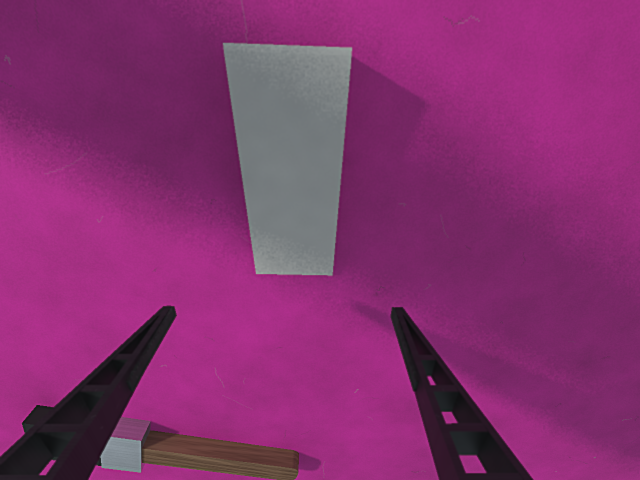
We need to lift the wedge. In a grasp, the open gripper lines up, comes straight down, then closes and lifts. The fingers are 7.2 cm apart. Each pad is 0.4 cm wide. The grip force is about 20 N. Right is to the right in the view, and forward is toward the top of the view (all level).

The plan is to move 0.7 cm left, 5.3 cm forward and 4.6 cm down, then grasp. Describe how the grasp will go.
It's held firmly, and lifts cleanly.

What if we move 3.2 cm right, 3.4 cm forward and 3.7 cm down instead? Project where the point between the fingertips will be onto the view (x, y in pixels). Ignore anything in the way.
(369, 178)

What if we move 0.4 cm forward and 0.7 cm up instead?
(281, 316)

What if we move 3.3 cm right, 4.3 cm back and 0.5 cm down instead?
(369, 381)

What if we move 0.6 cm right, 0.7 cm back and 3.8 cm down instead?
(306, 266)

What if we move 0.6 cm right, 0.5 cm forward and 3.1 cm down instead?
(304, 251)

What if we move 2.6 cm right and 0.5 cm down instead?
(358, 300)

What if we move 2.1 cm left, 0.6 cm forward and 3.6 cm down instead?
(241, 243)
